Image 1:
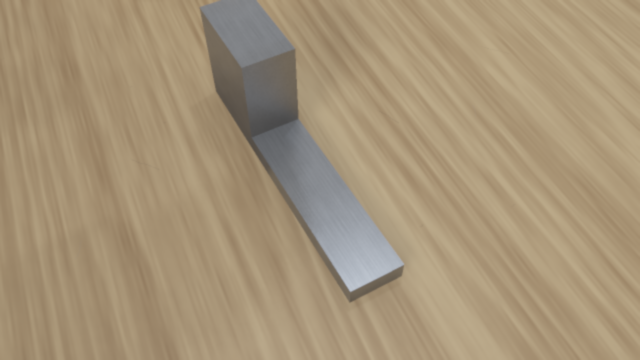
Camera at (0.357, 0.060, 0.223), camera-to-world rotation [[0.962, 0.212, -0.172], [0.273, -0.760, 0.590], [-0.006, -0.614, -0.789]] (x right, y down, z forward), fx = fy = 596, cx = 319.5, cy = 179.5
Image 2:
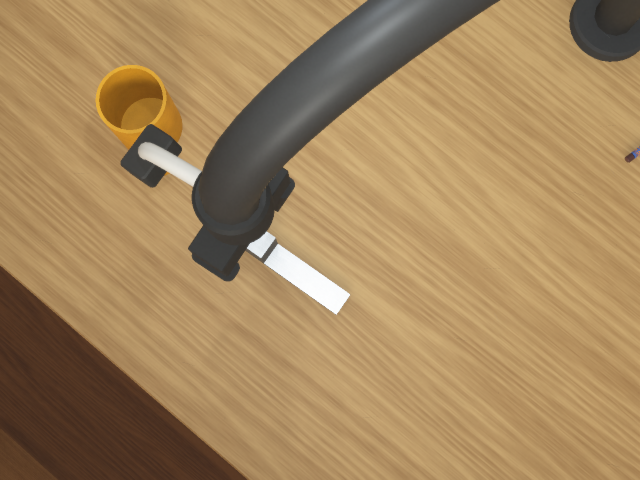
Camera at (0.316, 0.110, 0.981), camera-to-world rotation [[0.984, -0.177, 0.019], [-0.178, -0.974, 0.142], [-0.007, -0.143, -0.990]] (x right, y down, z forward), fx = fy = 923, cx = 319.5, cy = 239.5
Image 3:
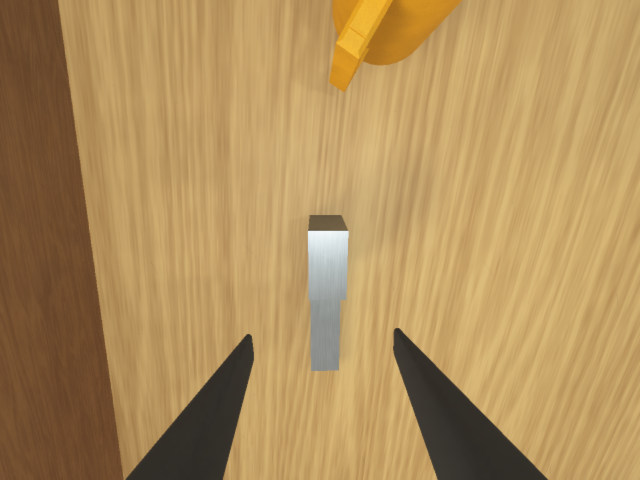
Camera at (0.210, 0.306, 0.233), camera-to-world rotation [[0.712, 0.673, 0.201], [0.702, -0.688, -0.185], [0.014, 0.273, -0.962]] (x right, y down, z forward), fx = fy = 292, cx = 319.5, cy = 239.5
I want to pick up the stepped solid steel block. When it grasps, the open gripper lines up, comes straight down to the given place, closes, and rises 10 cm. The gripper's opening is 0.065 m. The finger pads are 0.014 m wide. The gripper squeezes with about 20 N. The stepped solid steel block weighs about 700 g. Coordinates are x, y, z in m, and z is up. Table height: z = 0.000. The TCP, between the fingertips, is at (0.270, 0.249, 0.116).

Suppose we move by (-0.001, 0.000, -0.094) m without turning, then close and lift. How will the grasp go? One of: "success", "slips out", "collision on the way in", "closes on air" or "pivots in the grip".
success

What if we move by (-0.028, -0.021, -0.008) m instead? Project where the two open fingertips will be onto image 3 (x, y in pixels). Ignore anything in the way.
(184, 328) and (318, 322)

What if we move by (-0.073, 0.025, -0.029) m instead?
(185, 187) and (317, 182)

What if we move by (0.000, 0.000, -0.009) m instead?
(256, 334) and (388, 329)

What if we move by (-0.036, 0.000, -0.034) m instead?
(216, 267) and (334, 263)
